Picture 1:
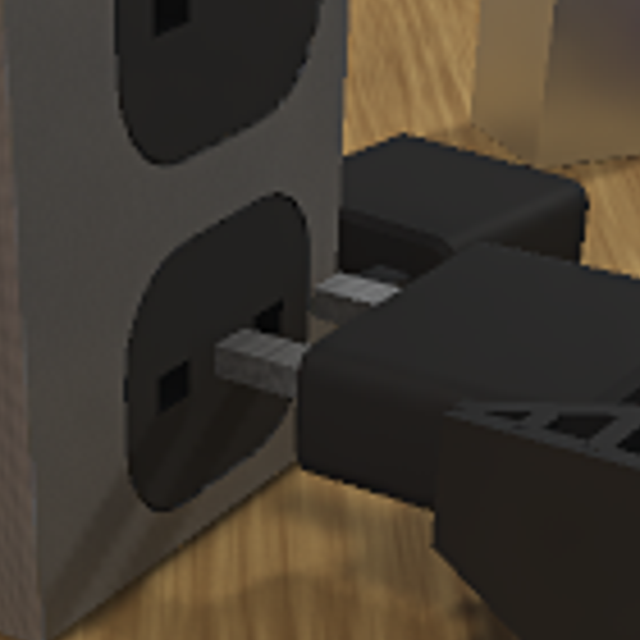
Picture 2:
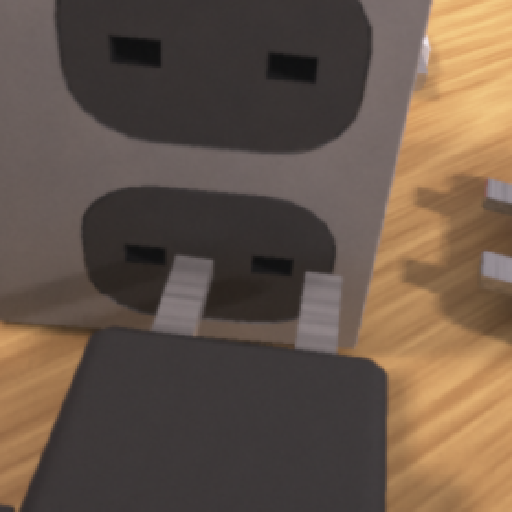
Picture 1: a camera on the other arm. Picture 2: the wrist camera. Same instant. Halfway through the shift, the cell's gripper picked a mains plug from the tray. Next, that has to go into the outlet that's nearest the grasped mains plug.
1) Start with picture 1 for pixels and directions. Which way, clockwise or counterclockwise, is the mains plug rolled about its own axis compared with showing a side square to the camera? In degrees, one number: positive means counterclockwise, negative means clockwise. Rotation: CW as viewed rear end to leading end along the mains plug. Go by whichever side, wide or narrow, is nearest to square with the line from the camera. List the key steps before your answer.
Across its leading end, its midline runs from x=275, y=336 to x=276, y=307
Square to the camera, that would run from x=271, y=337 to x=280, y=306
So it's rolled about 27° counterclockwise
So: 27

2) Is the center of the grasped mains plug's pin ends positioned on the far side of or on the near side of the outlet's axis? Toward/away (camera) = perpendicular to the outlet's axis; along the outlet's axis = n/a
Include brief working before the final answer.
Picture 1: leading end at x=276, y=322, outlet at x=222, y=355
Picture 2: leading end at x=259, y=271, outlet at x=209, y=260
Let g be the gap along the axis, d the offset away from picture 1's camera, and s the offset downward in picture 1
s ≈ -5.6 mm
In picture 1 it looks 5.8 mm out along the axis: 0.86 g + 0.5 d + 0.01 s = 5.8
In picture 2 it looks 8.7 mm across the axis (right is positive): 0.94 d - 0.34 s = 8.7
Solving: g = 2.6 mm, d = 7.2 mm
So: far side

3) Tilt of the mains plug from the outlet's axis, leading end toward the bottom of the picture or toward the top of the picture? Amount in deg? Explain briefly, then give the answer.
Leading end at x=276, y=322
30 mm back along its center line: x=474, y=375
If it were straight, that would be at x=480, y=371
The difference has a component of 5.4 px toward the bottom of the picture
At about 8.61 px/mm, that's 5.4 / 8.61 = 0.6 mm
Its rear end leans asin(0.6 / 30) = 1° that way, so its leading end points toward the top of the picture
So: up, 1 degree

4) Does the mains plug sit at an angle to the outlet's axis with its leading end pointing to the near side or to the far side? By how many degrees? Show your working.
If it were straight, the mains plug would be seen about 61° from end-on
It's seen about 59° from end-on
Its rear end leans 61 - 59 = 2° to the near side, so its leading end points to the far side
So: far side, 2 degrees

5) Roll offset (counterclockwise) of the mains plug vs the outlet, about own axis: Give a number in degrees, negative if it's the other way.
0

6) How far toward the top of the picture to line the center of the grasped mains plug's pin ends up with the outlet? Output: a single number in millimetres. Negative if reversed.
-5.6

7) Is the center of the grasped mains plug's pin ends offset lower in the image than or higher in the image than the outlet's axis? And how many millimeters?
higher, 5.6 mm

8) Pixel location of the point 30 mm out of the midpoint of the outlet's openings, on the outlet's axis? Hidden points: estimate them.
x=425, y=407

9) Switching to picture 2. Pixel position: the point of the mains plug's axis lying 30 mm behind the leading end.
x=220, y=462

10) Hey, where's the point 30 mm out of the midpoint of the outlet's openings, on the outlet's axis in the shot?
x=168, y=445

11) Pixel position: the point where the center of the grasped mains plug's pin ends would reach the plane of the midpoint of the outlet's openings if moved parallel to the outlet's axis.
x=261, y=258

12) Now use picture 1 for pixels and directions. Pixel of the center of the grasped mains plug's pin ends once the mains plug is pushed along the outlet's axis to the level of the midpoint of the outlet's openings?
x=259, y=318

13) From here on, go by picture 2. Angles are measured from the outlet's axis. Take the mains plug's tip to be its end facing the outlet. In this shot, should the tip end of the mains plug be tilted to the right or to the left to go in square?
It should be tilted to the left.
